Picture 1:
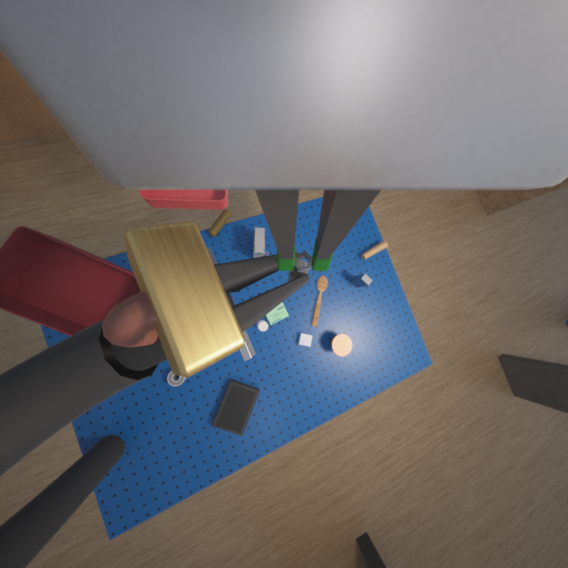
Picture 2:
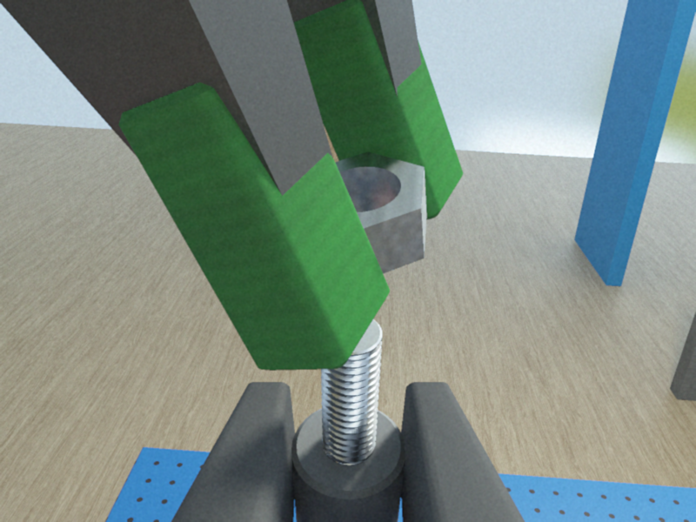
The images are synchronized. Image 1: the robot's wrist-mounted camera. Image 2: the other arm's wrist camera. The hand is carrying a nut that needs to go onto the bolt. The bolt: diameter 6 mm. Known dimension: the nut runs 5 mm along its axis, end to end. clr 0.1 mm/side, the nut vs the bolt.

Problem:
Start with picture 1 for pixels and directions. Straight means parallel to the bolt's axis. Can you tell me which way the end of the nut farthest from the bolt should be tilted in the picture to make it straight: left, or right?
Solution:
Right
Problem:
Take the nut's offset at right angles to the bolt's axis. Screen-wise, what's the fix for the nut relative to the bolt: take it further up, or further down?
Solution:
Take it further up on the screen.
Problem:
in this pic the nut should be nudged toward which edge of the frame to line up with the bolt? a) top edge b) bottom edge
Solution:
a
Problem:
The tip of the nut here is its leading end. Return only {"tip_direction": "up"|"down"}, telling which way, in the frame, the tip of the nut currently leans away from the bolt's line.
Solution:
{"tip_direction": "down"}
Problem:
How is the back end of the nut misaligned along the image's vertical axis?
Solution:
Tilted up
